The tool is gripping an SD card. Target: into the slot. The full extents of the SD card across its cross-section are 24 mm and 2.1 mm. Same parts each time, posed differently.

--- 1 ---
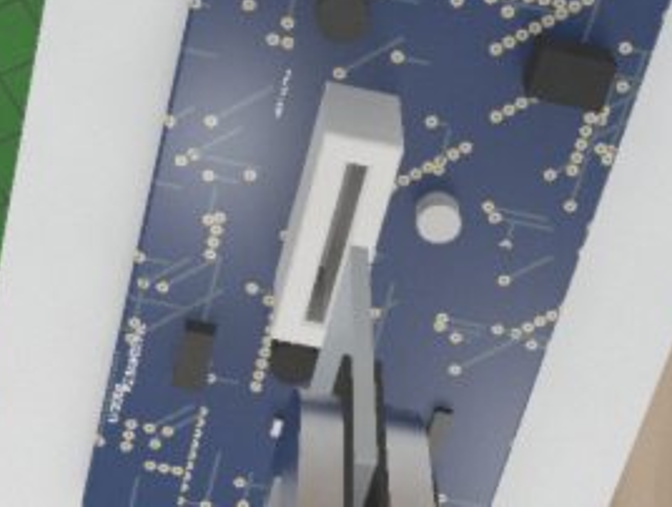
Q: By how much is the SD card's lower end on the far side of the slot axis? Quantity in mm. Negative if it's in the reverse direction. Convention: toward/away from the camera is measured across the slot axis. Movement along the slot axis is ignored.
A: 0

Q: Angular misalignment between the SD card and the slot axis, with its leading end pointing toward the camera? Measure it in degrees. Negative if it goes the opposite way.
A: 0

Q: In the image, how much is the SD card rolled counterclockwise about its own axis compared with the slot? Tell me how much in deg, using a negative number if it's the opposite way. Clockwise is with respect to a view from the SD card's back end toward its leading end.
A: 0
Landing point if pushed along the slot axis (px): (335, 247)

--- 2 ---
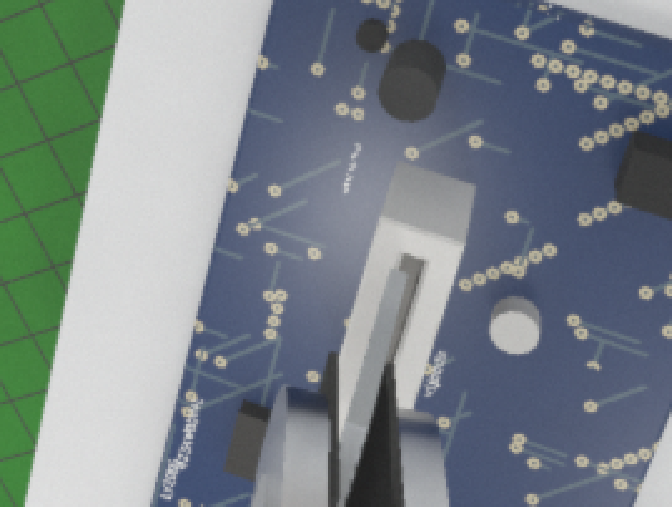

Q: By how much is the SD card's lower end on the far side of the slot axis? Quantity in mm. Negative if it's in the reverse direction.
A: 1

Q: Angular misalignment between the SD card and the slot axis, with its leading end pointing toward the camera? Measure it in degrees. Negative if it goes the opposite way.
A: -8

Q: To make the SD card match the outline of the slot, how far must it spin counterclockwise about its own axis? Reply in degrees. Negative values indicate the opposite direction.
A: 0
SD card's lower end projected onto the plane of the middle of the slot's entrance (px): (374, 352)

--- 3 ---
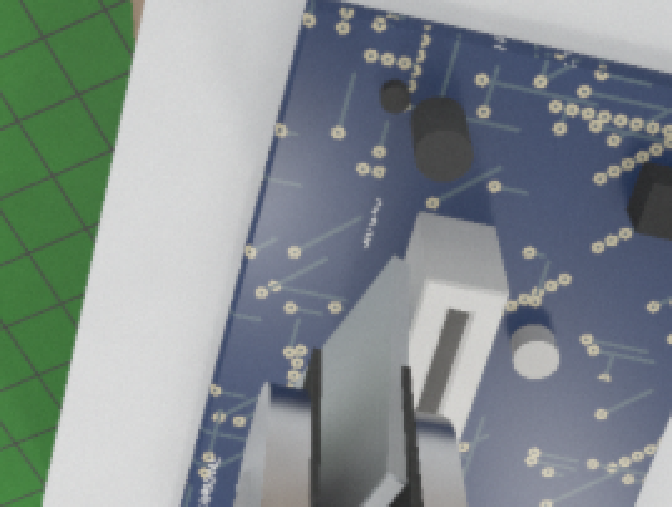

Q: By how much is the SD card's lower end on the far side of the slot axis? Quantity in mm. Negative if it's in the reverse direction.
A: -12

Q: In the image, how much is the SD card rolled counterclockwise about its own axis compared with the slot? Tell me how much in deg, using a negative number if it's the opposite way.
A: -19
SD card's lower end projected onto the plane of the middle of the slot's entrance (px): (345, 318)

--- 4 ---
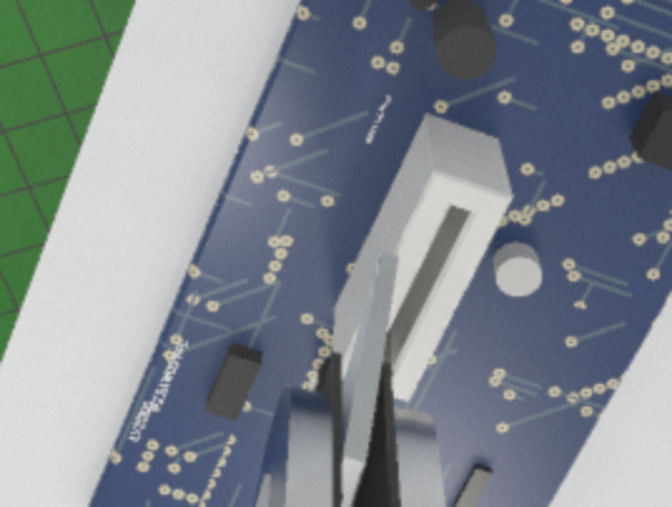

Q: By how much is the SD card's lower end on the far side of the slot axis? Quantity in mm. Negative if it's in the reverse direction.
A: 1

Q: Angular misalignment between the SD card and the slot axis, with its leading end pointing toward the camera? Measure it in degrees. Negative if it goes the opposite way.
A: -3

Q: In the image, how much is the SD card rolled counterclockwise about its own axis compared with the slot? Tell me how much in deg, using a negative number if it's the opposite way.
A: 8
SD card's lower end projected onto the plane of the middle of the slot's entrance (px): (363, 301)

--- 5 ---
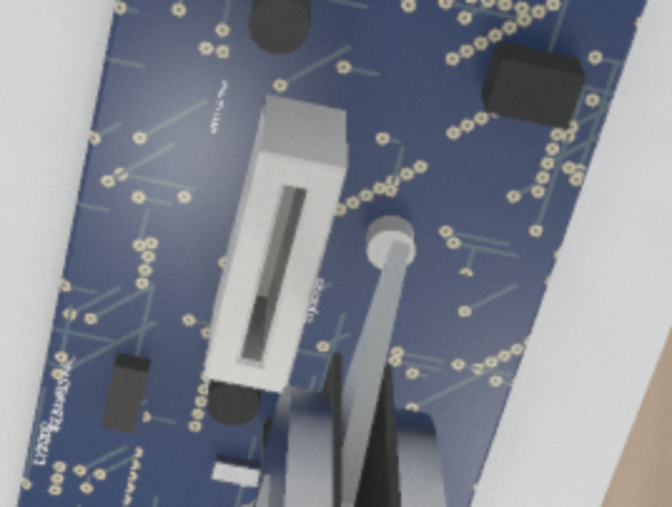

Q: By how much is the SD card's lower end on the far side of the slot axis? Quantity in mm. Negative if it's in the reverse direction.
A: 3

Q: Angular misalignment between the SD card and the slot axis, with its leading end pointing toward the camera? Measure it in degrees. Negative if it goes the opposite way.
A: 10

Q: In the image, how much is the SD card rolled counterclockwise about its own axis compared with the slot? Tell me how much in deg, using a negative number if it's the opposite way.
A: 0
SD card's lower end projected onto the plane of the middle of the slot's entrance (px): (376, 298)

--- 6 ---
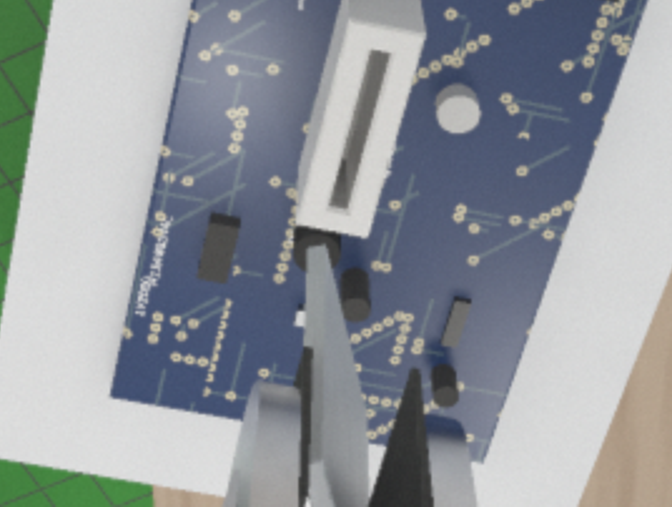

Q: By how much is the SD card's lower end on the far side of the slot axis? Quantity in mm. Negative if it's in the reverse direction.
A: 11

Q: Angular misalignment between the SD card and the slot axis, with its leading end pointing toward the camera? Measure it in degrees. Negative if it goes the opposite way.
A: -2

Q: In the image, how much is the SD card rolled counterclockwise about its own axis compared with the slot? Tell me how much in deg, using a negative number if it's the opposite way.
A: 25
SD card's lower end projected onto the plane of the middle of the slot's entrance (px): (337, 206)

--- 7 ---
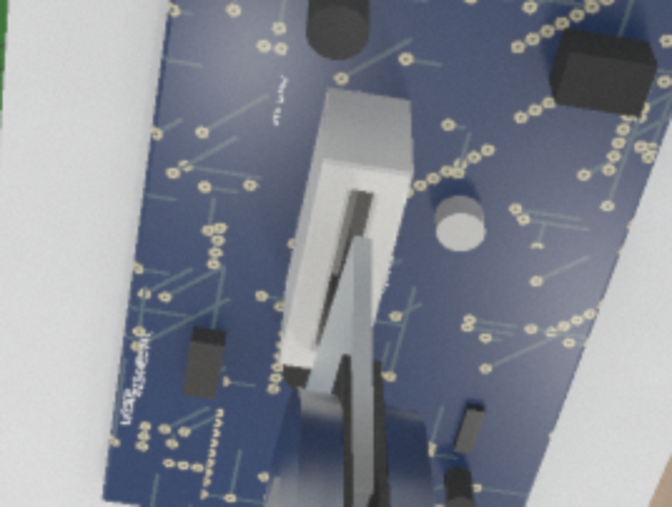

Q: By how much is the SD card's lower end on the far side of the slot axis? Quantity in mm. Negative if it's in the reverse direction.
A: 3

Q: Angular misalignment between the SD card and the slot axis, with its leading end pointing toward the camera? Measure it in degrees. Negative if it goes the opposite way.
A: 0

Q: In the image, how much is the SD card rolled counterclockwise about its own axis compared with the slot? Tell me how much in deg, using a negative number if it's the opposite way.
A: -3
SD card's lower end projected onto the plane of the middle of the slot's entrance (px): (338, 296)

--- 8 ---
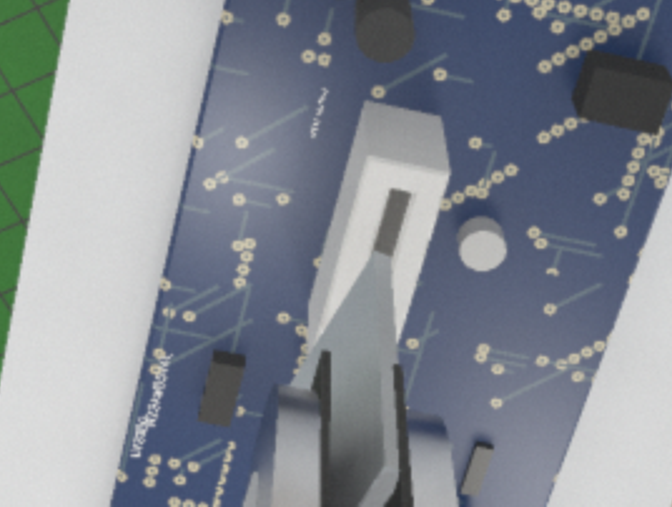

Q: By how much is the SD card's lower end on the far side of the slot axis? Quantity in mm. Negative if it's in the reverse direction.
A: 2

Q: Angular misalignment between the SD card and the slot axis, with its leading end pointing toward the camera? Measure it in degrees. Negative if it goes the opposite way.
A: 0

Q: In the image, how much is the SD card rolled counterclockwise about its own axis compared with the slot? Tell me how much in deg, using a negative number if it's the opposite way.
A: -14
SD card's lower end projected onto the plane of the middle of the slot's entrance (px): (333, 290)
